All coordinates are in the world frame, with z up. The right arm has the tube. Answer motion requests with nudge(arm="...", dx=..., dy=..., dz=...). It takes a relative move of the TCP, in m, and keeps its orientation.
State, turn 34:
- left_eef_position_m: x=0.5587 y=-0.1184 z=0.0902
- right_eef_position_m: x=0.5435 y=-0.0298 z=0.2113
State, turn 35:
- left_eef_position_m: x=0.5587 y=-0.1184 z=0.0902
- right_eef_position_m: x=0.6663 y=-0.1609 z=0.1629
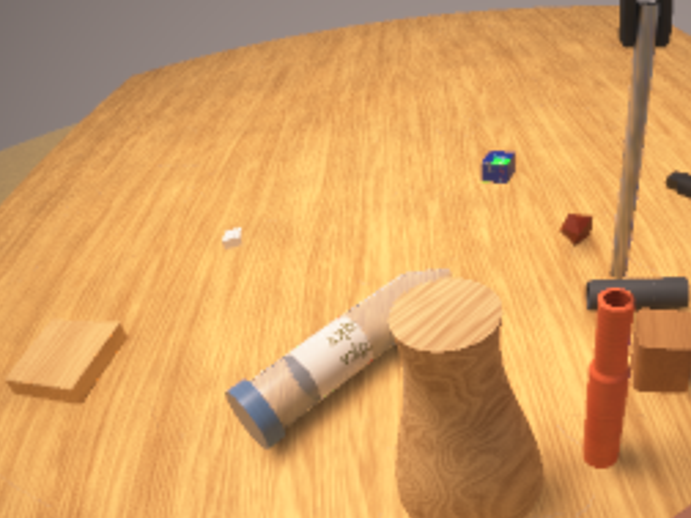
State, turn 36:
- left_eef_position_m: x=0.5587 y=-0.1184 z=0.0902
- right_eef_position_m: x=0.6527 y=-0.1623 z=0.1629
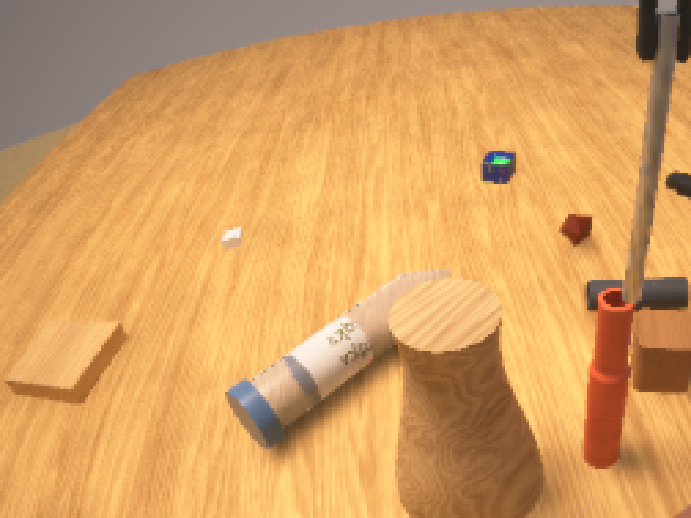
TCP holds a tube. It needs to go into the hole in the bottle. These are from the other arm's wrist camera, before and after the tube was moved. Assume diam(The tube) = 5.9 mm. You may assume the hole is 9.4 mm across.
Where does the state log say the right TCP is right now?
x=0.6527 y=-0.1623 z=0.1629
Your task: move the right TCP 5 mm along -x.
nudge(arm="right", dx=-0.0050, dy=0.0000, dz=0.0000)
